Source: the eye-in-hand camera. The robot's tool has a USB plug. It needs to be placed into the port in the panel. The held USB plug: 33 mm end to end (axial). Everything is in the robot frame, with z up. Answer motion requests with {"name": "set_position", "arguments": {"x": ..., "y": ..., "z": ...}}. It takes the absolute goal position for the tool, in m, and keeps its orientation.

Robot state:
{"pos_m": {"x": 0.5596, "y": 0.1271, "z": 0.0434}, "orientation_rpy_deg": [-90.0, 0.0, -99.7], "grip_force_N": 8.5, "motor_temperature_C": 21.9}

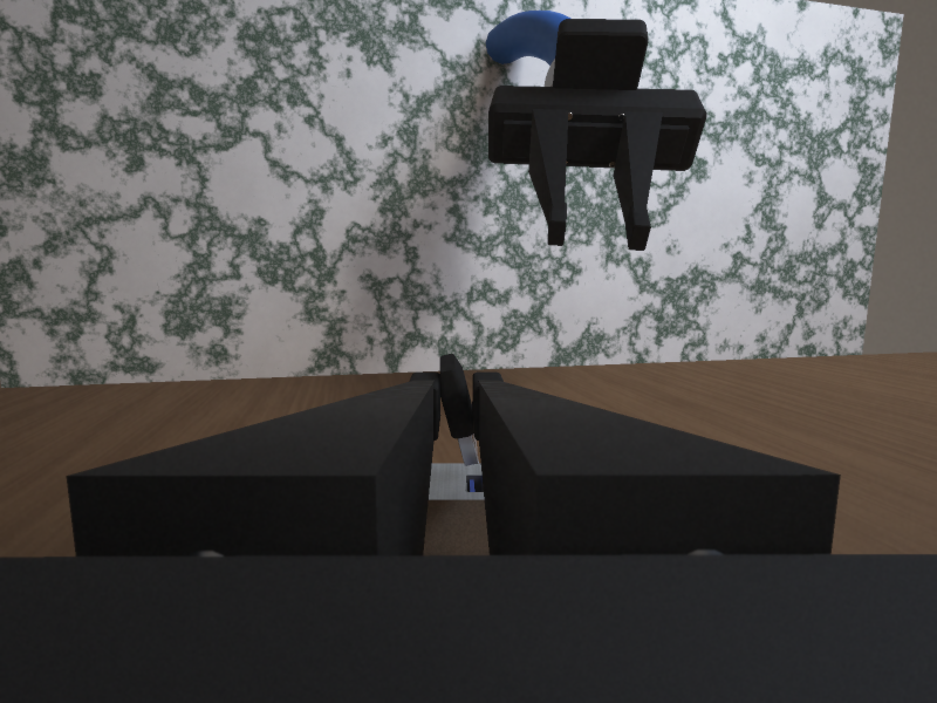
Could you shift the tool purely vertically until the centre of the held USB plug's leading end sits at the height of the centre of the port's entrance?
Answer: {"name": "set_position", "arguments": {"x": 0.5596, "y": 0.1271, "z": 0.0372}}

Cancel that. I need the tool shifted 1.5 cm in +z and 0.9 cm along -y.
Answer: {"name": "set_position", "arguments": {"x": 0.5596, "y": 0.1181, "z": 0.0584}}
